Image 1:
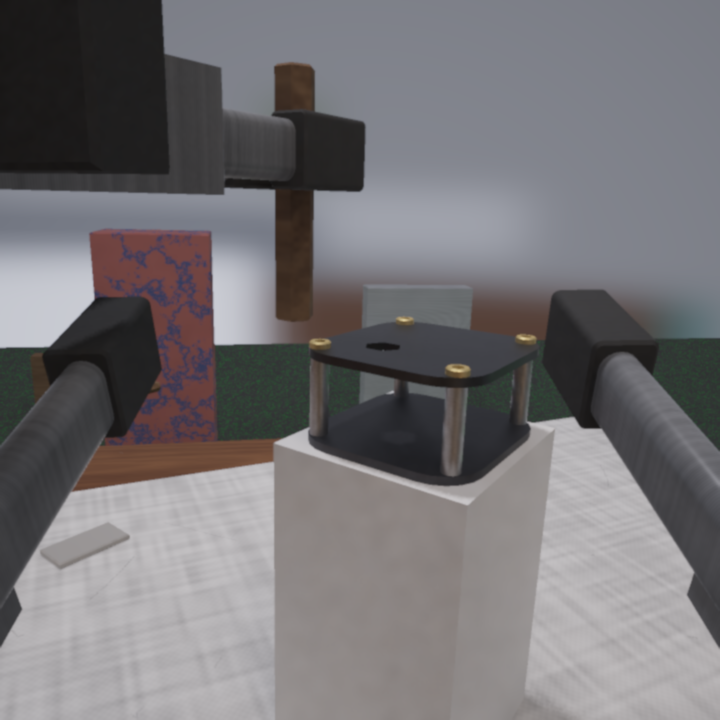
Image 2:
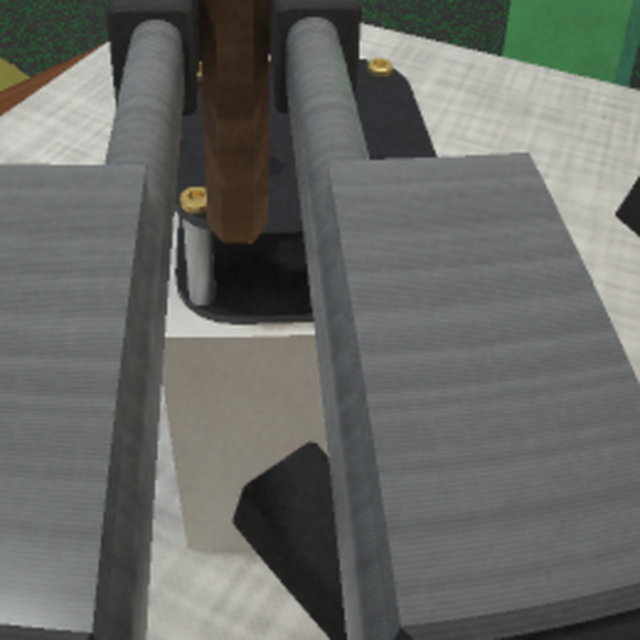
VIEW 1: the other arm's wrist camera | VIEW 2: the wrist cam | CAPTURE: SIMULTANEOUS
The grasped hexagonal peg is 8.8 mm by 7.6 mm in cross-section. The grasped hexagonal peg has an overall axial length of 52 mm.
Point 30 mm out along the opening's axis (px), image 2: (263, 15)
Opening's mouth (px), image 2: (262, 160)
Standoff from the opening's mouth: 11 mm
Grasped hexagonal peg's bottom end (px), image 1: (294, 318)
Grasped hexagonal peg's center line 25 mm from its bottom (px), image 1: (294, 204)
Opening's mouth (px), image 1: (382, 346)
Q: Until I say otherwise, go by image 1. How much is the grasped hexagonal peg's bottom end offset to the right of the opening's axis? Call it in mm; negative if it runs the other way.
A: -22
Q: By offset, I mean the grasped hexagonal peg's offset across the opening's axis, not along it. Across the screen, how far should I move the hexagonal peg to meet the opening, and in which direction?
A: 22 mm to the right
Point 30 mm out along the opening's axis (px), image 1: (387, 230)
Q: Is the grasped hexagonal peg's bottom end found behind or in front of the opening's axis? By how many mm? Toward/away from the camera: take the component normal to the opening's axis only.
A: 21 mm in front
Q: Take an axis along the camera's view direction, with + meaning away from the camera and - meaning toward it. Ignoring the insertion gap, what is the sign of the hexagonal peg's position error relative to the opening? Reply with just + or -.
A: -
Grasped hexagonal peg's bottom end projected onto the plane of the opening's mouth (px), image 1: (294, 365)
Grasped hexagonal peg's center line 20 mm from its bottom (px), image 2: (235, 114)
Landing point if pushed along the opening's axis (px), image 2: (239, 278)
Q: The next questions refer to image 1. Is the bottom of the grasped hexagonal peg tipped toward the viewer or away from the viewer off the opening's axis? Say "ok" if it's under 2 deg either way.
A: ok
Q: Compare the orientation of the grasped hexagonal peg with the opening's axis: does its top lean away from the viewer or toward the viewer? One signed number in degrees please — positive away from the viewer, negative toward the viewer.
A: 0
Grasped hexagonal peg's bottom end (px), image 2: (237, 226)
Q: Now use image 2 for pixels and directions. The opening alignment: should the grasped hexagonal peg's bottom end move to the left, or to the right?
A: Right
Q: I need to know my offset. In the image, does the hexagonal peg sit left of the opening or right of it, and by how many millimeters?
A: Left of it, 4 mm
